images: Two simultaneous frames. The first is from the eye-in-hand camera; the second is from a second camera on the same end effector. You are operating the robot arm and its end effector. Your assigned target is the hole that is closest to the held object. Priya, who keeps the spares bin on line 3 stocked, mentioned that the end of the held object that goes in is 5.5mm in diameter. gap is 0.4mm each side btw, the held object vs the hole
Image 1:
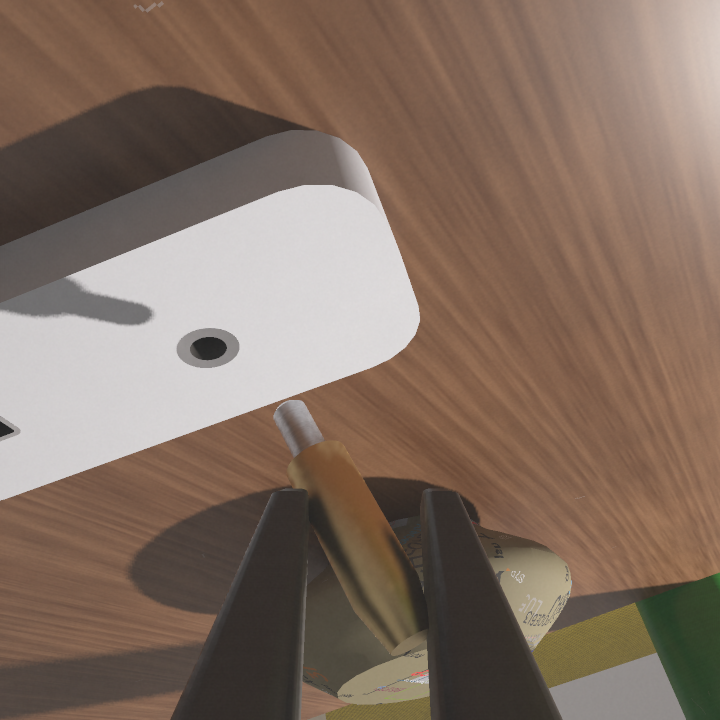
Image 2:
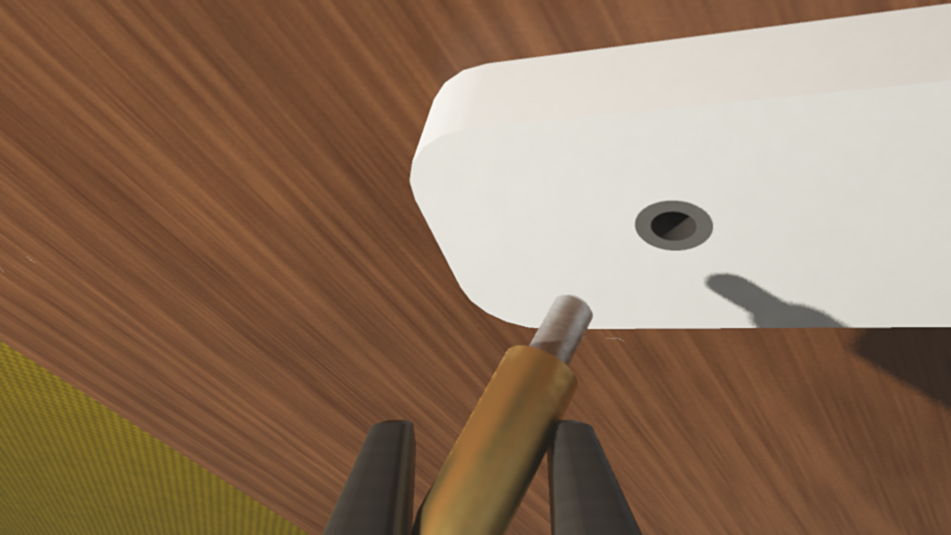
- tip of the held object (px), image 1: (287, 408)
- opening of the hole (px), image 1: (208, 348)
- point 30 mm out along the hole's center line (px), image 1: (222, 505)
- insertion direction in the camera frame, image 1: [-0.20, -0.77, 0.60]
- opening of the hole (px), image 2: (673, 226)
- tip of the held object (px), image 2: (575, 304)
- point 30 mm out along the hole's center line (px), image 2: (659, 418)
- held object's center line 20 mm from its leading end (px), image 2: (509, 431)
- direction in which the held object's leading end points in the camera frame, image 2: [0.45, -0.72, 0.53]
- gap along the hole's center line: 15.4 mm
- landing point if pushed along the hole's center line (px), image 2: (589, 216)
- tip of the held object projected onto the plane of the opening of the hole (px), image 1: (275, 335)
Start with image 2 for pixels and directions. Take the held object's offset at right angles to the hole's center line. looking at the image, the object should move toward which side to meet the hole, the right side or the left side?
the right side
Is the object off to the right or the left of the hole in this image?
The left
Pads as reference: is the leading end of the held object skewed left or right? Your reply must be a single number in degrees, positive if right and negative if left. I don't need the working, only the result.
26.9
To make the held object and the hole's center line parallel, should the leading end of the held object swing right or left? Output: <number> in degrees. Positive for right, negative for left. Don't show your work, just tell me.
-15.5
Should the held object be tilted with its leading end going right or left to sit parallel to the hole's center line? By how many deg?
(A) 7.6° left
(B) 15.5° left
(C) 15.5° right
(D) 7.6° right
B
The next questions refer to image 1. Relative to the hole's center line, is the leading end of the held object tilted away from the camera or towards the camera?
away
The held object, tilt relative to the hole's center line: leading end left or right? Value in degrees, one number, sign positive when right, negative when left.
-15.4
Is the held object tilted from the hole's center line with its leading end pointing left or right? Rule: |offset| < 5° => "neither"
left
